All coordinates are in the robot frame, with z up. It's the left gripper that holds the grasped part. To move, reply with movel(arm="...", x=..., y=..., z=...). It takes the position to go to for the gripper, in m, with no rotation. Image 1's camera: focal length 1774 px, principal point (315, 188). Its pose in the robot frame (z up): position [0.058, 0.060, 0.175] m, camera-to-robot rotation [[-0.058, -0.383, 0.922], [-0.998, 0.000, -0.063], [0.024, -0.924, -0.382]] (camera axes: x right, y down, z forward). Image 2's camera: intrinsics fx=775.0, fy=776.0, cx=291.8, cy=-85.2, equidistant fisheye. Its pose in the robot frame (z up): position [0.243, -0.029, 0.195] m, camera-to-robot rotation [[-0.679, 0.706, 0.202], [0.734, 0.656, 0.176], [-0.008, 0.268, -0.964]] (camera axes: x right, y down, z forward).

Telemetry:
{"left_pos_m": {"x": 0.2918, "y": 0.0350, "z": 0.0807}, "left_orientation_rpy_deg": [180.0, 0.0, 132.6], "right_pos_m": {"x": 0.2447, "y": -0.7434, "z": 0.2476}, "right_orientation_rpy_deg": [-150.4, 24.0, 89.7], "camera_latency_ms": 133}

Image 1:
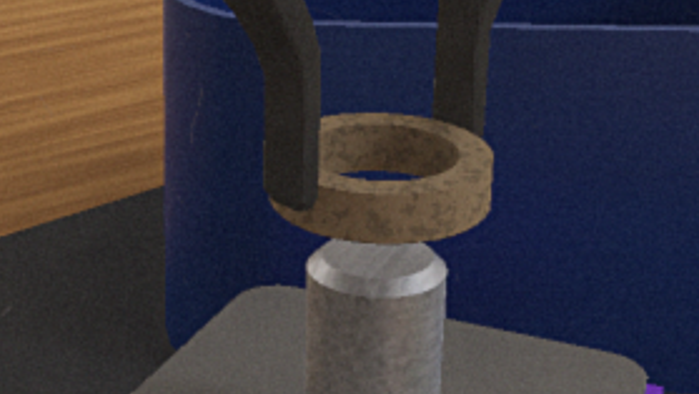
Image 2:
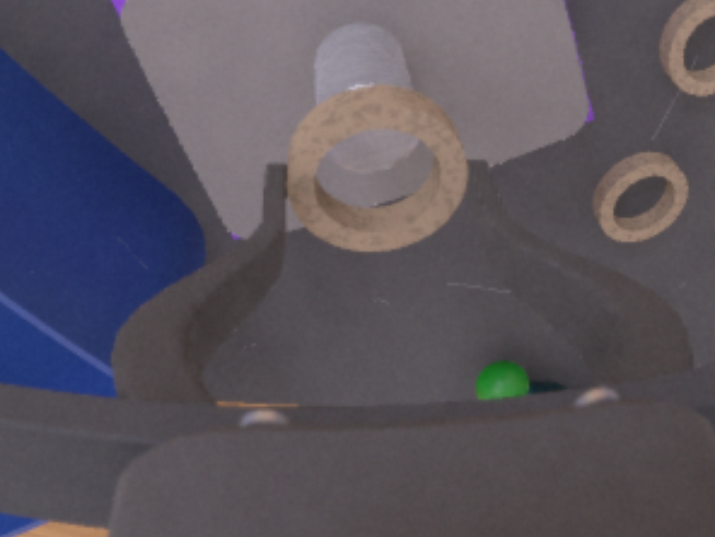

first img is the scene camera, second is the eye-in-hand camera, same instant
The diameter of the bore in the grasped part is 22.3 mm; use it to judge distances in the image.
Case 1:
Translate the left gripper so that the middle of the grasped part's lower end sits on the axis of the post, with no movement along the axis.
movel(arm="left", x=0.2918, y=0.0350, z=0.0807)
